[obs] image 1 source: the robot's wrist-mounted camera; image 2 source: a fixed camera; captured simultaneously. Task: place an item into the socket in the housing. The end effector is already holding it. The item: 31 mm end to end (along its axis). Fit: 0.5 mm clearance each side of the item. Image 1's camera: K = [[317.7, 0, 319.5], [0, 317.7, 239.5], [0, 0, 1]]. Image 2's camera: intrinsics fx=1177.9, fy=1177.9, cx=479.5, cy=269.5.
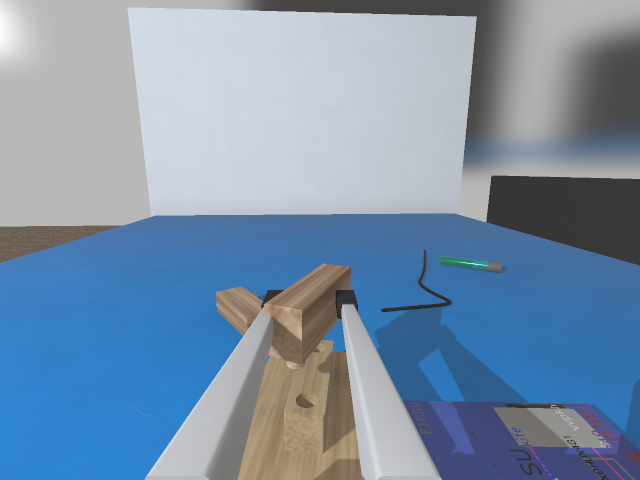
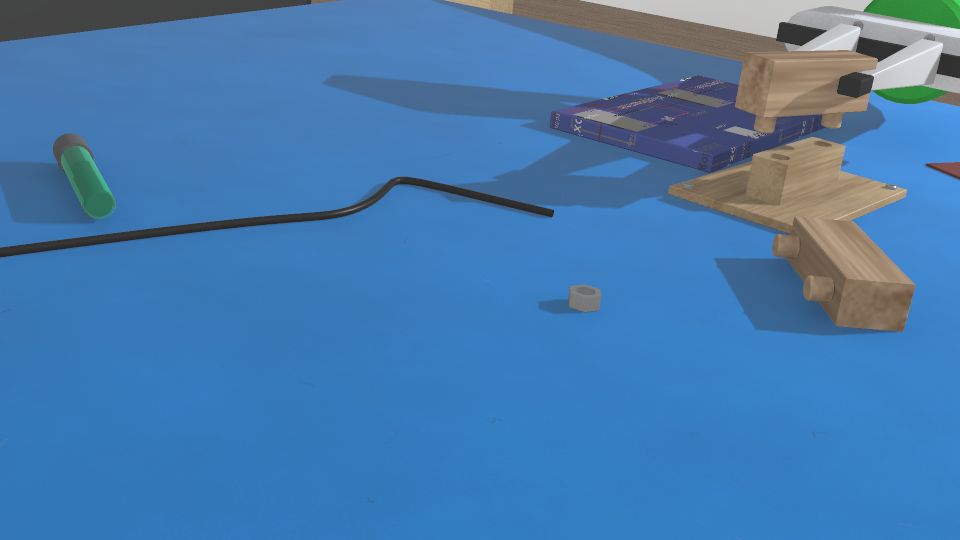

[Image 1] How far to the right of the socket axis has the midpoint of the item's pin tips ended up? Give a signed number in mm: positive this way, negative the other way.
1

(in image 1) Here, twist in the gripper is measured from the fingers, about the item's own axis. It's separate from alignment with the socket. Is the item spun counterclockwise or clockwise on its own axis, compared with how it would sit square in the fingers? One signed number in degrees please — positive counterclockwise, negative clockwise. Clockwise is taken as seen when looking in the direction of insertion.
-23

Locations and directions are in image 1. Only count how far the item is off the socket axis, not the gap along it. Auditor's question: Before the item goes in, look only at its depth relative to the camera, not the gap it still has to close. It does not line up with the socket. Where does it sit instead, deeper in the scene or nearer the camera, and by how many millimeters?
Deeper in the scene, 7 mm

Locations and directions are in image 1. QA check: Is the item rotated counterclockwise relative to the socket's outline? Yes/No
No

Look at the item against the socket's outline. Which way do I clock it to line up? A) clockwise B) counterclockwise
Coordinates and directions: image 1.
B
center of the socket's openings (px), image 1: (312, 370)
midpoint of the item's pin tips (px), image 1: (314, 342)
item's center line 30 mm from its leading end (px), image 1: (314, 283)
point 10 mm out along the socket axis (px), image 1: (312, 351)
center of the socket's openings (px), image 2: (800, 150)
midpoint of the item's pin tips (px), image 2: (797, 128)
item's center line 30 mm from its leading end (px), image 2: (812, 57)
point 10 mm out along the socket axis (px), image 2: (805, 127)
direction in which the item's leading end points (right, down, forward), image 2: [-0.10, 0.92, 0.37]
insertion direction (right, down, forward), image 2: [-0.10, 0.92, 0.37]
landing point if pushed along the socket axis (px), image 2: (792, 152)
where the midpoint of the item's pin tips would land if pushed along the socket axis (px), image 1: (314, 361)
